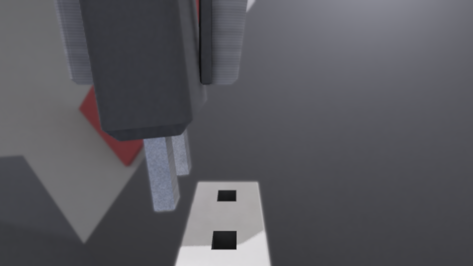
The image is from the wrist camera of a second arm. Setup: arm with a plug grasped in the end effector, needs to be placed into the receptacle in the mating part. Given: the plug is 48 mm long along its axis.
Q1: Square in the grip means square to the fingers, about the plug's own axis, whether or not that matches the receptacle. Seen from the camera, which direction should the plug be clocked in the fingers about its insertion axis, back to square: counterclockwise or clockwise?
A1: counterclockwise
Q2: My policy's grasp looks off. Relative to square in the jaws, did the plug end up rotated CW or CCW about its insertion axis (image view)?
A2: CW
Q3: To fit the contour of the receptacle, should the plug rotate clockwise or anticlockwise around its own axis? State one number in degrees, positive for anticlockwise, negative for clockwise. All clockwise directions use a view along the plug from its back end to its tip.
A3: -1
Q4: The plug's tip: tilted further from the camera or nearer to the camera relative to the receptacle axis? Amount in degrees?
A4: 4 degrees nearer
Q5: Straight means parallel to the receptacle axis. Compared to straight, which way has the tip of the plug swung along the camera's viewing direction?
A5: Toward the camera
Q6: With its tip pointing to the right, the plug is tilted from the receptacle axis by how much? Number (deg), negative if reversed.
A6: 5
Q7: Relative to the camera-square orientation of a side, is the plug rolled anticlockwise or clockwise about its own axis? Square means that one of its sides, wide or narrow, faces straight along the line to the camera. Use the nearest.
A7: Clockwise
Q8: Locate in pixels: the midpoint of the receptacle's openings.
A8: (225, 214)
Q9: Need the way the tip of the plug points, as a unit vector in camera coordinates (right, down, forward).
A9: [0.10, 0.98, 0.19]
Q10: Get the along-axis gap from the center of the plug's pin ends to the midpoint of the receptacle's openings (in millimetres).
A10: 7.1
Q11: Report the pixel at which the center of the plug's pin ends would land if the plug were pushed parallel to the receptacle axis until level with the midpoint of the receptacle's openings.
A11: (177, 215)
